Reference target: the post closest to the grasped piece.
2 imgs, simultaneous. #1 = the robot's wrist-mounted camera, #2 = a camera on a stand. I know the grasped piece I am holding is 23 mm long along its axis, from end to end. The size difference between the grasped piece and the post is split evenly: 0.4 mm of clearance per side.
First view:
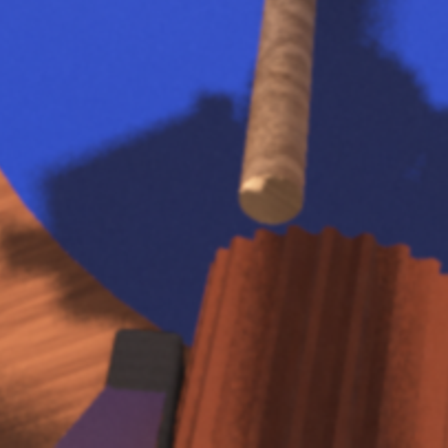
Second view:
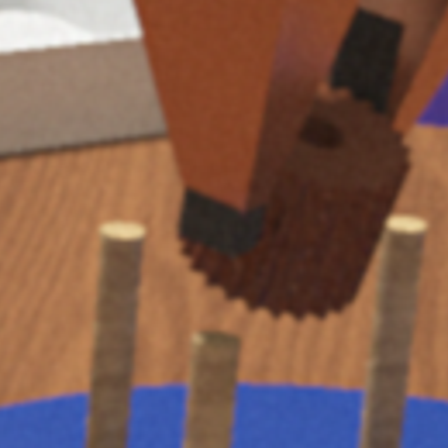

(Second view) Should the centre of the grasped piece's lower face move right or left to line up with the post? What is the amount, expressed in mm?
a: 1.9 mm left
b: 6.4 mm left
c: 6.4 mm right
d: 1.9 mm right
b
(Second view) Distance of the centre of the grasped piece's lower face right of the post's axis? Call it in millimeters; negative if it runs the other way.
6.4
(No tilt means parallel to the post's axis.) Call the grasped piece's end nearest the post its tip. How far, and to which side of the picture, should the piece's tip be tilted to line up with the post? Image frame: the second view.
13° to the right
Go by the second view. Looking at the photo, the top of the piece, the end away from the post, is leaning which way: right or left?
right
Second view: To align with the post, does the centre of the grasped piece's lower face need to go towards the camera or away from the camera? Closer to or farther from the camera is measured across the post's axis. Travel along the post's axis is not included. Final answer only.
Towards
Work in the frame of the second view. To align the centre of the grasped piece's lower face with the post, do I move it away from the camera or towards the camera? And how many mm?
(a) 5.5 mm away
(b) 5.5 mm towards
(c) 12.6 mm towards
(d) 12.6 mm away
b
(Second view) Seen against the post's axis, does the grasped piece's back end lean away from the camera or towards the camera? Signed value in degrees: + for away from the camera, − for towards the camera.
-16
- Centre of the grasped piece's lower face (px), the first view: (341, 293)
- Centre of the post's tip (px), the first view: (270, 199)
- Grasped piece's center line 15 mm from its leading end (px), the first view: (319, 437)
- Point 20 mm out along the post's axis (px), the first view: (257, 339)
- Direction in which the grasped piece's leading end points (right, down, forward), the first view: [0.19, -0.73, 0.65]
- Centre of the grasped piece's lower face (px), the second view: (268, 260)
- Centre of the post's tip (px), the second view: (216, 338)
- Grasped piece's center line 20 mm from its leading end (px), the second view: (311, 149)
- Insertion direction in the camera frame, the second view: [-0.06, 0.95, 0.31]
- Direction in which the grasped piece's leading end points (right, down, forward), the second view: [-0.25, 0.79, 0.56]
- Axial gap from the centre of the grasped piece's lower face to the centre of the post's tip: 10.7 mm
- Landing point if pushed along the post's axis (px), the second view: (262, 329)
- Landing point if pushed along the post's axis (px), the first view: (342, 221)
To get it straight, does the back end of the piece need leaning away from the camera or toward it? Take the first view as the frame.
Toward the camera
